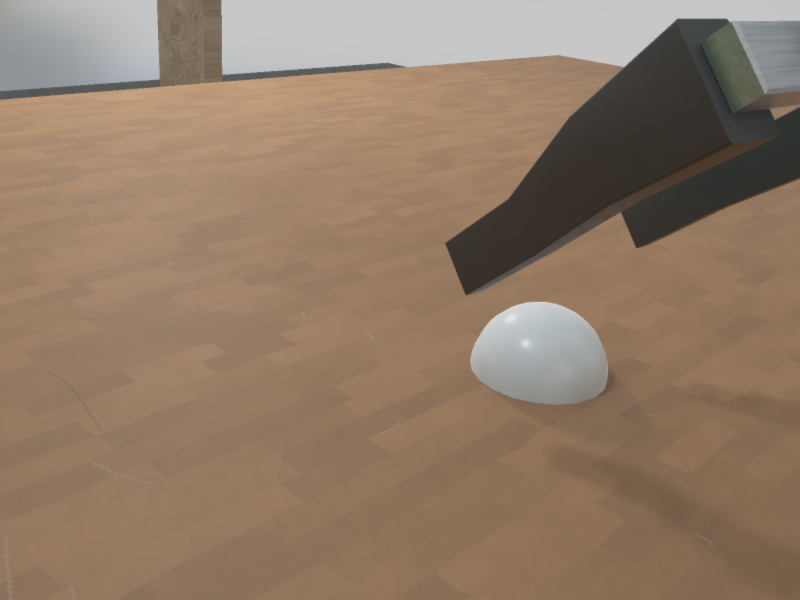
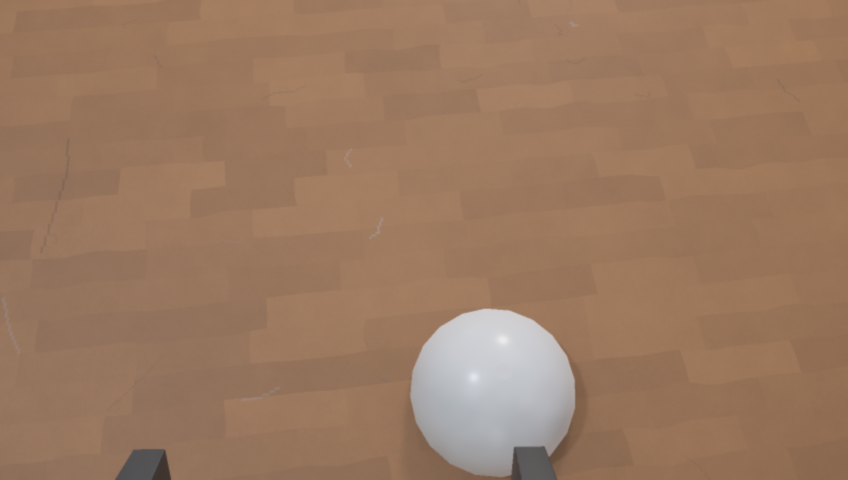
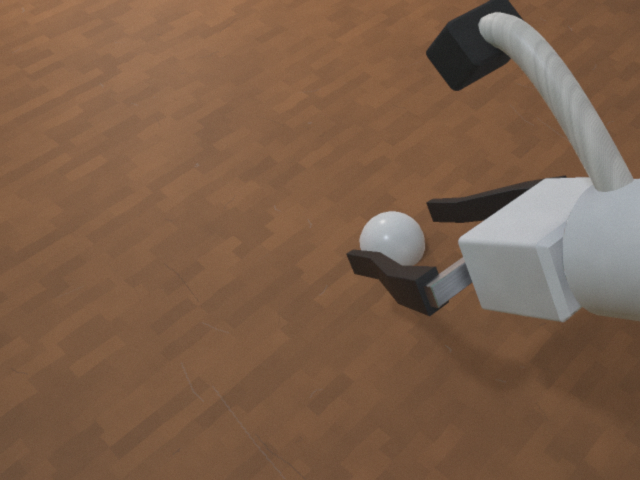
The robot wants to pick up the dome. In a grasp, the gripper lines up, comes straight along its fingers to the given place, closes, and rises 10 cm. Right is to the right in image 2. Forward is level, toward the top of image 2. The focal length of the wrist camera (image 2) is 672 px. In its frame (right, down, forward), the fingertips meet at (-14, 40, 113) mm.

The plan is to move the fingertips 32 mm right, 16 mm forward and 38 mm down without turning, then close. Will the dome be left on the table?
Yes.
